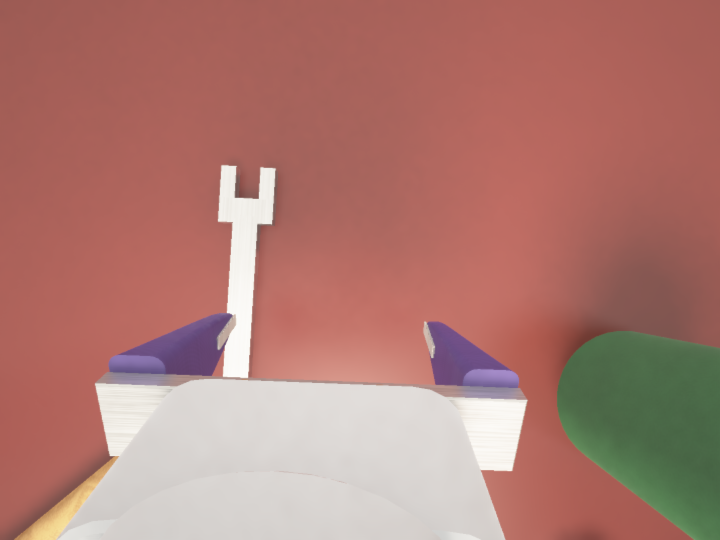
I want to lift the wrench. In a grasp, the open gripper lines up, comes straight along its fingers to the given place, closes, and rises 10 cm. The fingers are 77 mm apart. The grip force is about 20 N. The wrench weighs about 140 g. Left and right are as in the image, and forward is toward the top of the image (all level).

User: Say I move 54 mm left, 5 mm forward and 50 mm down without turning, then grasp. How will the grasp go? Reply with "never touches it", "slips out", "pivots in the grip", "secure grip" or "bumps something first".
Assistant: secure grip

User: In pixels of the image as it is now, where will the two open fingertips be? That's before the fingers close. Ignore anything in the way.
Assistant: [165, 300] and [308, 306]
